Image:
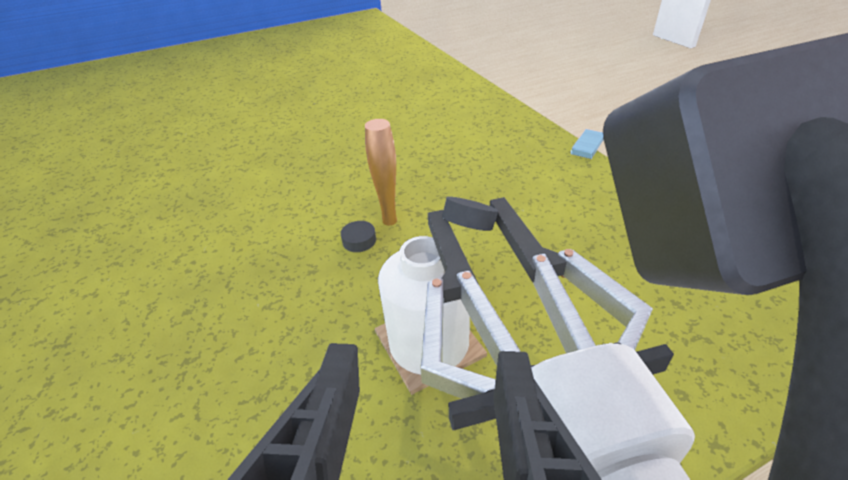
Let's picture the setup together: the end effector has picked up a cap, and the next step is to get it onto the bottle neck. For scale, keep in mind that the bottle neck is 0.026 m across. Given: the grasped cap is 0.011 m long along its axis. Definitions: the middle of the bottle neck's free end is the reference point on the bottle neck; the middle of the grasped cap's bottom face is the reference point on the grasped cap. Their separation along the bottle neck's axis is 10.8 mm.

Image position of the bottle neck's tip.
[422, 250]
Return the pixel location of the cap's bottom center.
[467, 222]
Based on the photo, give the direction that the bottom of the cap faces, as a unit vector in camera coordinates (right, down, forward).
[-0.23, 0.95, 0.23]
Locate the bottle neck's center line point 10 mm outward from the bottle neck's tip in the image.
[421, 237]
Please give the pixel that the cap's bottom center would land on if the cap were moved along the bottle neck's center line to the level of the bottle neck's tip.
[466, 237]
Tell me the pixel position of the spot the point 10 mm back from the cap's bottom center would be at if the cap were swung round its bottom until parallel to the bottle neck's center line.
[467, 209]
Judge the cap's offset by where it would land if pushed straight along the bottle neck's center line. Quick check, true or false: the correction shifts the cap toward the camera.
True
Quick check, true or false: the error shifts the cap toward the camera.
False
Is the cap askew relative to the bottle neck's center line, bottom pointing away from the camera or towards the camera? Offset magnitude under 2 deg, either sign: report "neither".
towards
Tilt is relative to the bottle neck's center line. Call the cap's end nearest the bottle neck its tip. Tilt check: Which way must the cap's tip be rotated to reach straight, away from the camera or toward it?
The tip must be rotated 28.5° away from the camera.
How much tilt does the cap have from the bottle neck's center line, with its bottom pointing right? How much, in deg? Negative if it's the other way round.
-15.9
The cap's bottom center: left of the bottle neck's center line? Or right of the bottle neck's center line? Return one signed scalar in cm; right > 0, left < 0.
2.63
